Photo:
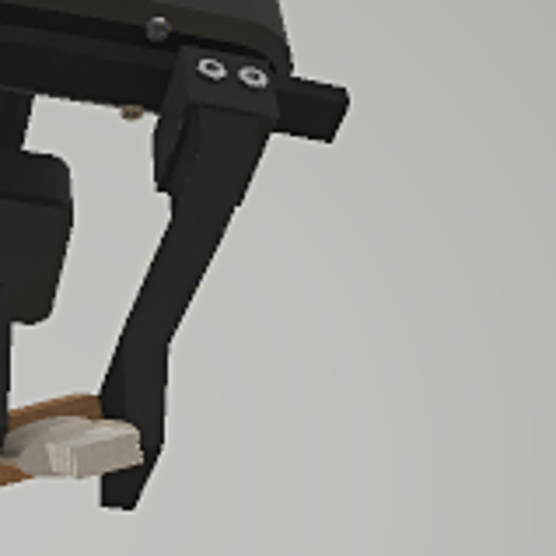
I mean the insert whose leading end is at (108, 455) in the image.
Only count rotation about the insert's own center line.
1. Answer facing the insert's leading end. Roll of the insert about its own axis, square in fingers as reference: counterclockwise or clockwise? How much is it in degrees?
22° counterclockwise

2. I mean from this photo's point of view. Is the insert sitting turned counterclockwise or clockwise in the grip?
counterclockwise

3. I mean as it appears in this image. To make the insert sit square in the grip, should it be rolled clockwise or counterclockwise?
clockwise

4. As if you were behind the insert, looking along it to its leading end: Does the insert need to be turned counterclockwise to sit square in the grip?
yes

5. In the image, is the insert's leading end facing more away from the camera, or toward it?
toward
